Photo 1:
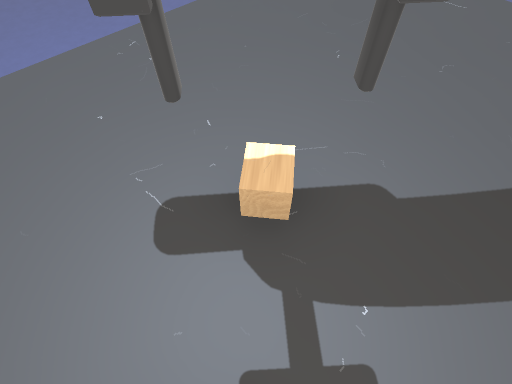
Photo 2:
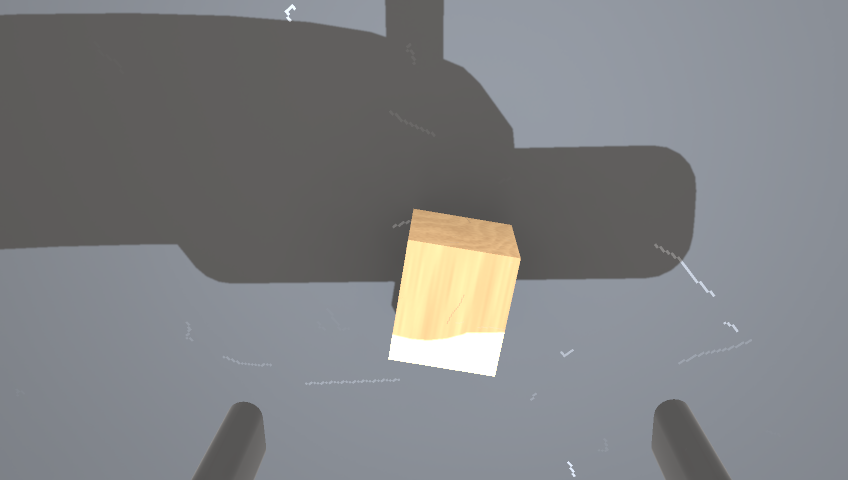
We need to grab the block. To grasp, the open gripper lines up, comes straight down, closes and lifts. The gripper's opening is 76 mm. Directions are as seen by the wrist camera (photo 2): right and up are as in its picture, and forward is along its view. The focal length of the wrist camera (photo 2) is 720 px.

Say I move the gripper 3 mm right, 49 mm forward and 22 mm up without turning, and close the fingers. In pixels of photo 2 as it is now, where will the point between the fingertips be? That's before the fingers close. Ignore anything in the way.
(460, 299)

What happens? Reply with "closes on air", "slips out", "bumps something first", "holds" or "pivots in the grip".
holds
